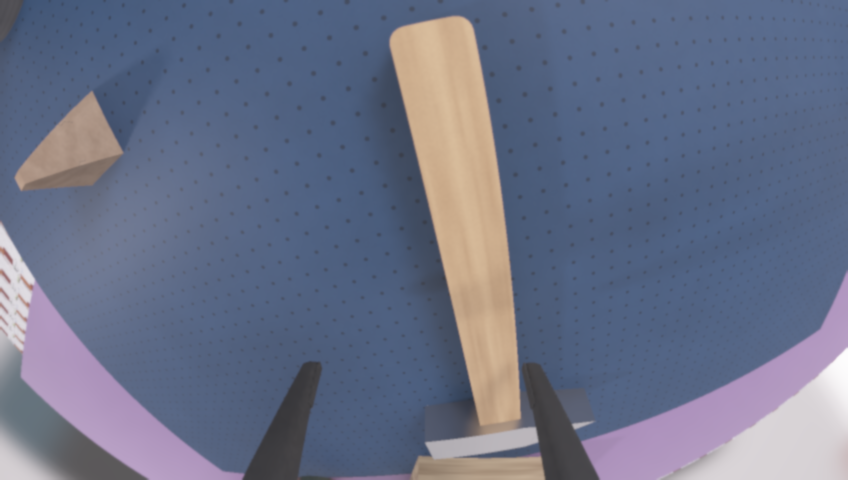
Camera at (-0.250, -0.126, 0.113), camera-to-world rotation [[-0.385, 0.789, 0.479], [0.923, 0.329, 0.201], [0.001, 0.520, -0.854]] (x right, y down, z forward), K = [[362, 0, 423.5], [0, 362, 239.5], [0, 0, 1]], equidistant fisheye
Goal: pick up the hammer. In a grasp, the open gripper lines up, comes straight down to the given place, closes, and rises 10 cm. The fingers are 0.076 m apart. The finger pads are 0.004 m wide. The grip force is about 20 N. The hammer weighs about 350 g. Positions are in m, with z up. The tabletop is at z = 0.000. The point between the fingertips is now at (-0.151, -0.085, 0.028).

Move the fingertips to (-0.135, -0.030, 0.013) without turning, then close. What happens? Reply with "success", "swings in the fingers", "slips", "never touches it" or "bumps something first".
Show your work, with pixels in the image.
Open fingertips: (437, 389) and (587, 379)
Their height above the table: 0.013 m
Way in: clear.
The fingers overlap it by 0.005 m from their tips.
Width at the pads: 0.020 m
Once gripped, the pads press on it head-on.
Weight: about 350 g
Center of mass: (493, 414), 0.027 m horizontally from the middle of where it's gripped
The pads can hold that.
Answer: success
